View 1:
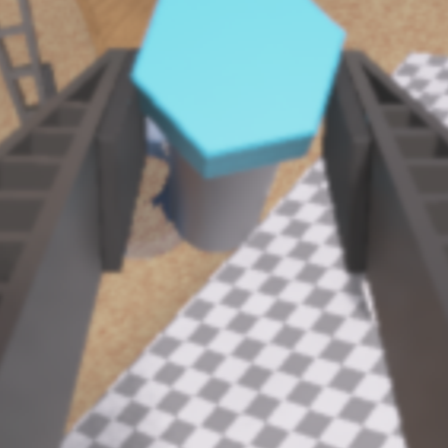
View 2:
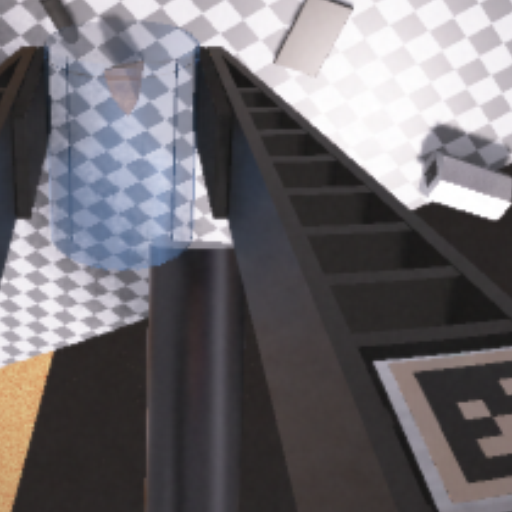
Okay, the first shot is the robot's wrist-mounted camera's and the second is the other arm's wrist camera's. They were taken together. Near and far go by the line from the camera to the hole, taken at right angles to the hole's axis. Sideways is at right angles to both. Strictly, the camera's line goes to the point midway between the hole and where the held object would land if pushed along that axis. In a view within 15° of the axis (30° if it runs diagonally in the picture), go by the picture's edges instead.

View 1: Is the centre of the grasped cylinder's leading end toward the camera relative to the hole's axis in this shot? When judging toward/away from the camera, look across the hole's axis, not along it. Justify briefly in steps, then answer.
View 1: tip at [215, 208], hole at [140, 199]
View 2: tip at [197, 244], hole at [121, 233]
Let g be the gap along the axis, d the offset away from view 1's camera, and s the offset to the right in view 1
s ≈ 14.1 mm
In view 1 it looks 6.8 mm out along the axis: 0.25 g + 0.96 d - 0.11 s = 6.8
In view 2 it looks 2.5 mm out along the axis: 0.86 g - 0.49 d + 0.11 s = 2.5
Solving: g = 5.3 mm, d = 7.3 mm
Answer: no
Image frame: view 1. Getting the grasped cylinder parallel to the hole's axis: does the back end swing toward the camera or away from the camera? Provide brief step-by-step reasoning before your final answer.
Tip at [215, 208]
50 mm back along its center line: [224, 150]
If it were straight, that would be at [257, 279]
The difference has a component of 121.7 px toward the camera
At about 5.51 px/mm, that's 121.7 / 5.51 = 22.1 mm
Its back end leans asin(22.1 / 50) = 26° that way, so its tip points away from the camera
Answer: away
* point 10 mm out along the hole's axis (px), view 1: [144, 211]
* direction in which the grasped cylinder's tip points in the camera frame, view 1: [-0.07, 0.37, 0.93]
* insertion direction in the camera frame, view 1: [-0.18, -0.08, 0.98]
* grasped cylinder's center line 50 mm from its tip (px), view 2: [193, 477]
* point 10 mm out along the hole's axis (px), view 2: [121, 275]
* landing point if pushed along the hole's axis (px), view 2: [198, 222]
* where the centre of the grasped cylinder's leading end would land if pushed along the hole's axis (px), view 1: [211, 202]
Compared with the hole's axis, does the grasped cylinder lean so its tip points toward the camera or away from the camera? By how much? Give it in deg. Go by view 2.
away, 27°
